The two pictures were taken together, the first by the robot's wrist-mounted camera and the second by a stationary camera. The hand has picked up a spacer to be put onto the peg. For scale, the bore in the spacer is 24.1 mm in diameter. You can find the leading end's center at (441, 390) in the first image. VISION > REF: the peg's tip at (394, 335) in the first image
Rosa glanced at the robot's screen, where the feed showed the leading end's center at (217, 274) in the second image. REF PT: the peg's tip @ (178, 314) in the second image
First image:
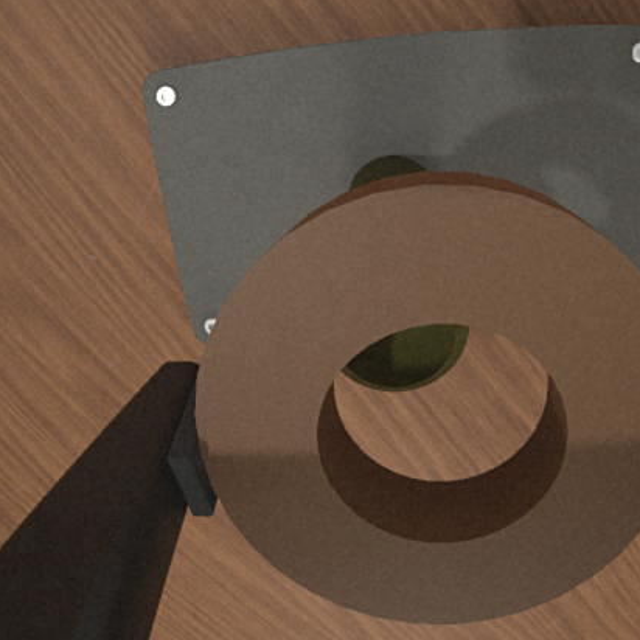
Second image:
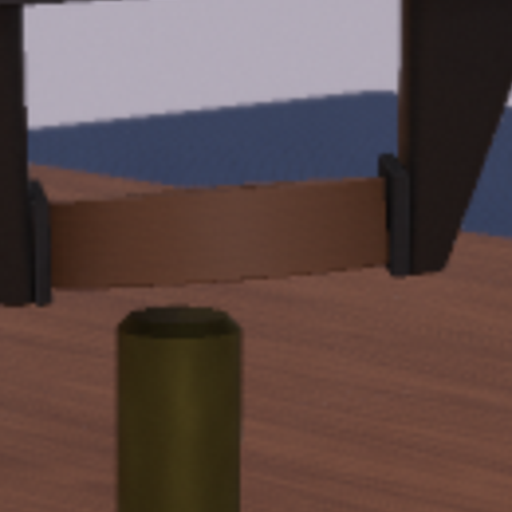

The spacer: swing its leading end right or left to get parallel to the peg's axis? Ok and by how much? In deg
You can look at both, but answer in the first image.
Left, 3°

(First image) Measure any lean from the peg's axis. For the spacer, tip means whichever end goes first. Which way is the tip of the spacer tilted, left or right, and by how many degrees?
Right, 3 degrees

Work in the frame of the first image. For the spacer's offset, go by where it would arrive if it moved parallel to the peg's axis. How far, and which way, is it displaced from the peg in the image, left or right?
4.9 mm right

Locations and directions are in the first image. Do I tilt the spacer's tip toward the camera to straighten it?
Yes.

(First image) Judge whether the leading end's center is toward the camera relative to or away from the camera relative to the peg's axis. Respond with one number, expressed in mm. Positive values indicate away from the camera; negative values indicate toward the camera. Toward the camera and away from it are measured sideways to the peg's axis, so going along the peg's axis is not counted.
+4.1
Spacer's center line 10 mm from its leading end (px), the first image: (442, 433)
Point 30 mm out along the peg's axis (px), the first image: (395, 512)
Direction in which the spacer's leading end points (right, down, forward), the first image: [0.09, -0.32, 0.94]
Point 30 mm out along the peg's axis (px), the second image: (178, 104)
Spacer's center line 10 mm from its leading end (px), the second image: (212, 204)
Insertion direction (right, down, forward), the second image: [0.01, 0.98, 0.20]
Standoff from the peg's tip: 6.2 mm
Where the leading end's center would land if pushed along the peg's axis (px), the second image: (217, 318)
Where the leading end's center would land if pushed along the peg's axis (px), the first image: (437, 362)

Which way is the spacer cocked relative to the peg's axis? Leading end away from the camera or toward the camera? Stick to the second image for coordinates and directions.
Toward

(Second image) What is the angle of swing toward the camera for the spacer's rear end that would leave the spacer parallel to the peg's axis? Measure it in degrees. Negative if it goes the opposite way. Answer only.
+7
